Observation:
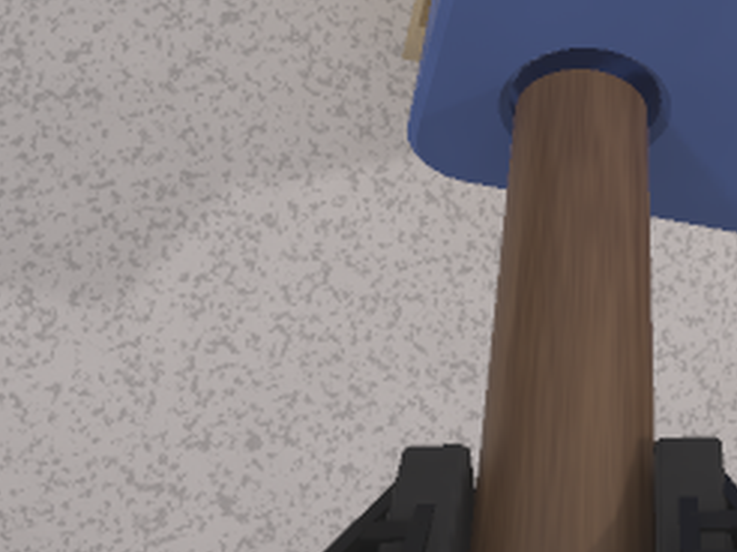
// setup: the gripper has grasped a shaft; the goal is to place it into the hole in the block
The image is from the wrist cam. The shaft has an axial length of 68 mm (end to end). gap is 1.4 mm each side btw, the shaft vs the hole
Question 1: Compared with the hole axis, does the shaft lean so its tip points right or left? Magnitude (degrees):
0 degrees
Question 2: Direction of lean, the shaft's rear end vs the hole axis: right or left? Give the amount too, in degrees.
0 degrees
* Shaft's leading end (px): (581, 115)
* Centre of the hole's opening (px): (585, 110)
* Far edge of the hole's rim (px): (583, 159)
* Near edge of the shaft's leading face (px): (582, 69)
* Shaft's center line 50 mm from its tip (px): (565, 506)
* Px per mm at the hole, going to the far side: 5.2
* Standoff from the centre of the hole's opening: 1.4 mm
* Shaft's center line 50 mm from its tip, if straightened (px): (569, 506)
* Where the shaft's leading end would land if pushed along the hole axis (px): (581, 108)
